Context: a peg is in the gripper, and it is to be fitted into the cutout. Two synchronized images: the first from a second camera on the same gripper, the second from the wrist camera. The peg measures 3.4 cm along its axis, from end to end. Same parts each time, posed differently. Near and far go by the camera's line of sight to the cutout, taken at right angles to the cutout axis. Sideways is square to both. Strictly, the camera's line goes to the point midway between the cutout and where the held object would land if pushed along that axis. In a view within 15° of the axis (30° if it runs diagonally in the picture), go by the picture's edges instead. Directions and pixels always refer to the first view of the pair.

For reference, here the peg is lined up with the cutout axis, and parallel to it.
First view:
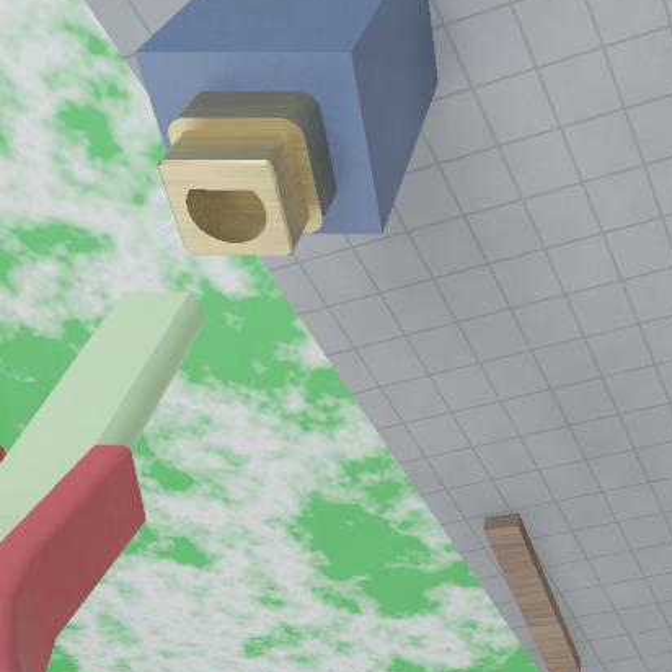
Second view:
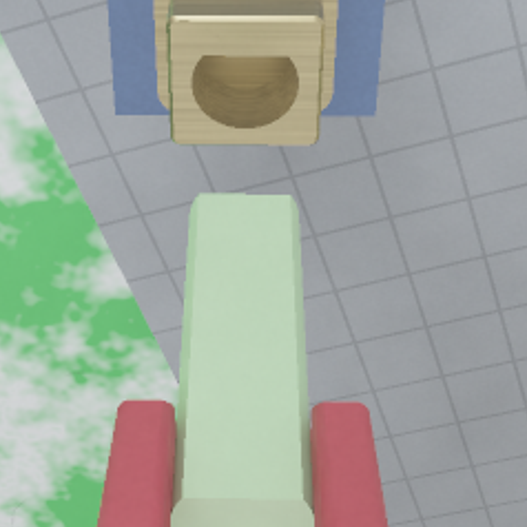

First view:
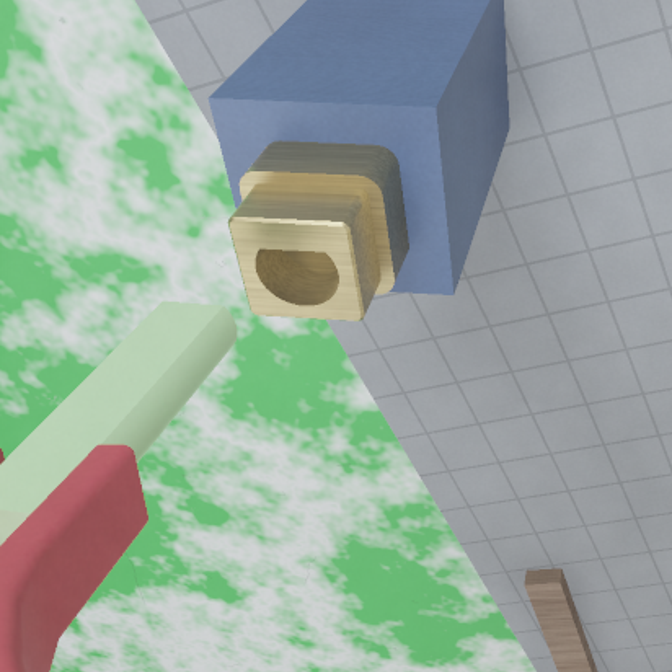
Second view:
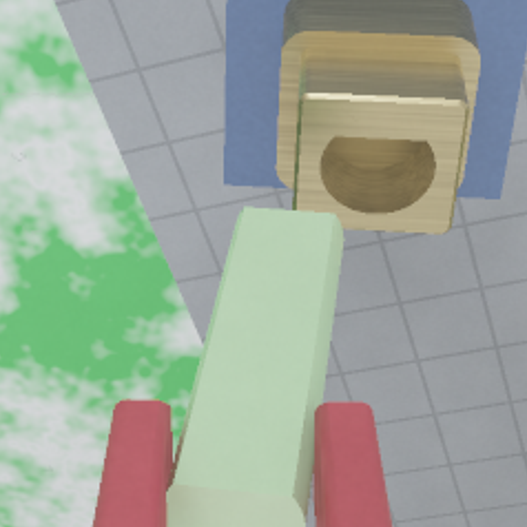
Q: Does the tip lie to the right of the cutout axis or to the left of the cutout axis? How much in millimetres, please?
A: left, 7 mm
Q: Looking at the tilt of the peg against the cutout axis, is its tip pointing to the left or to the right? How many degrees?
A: right, 6°
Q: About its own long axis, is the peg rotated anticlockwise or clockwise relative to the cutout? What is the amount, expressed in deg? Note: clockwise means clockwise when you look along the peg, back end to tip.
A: anticlockwise, 2°
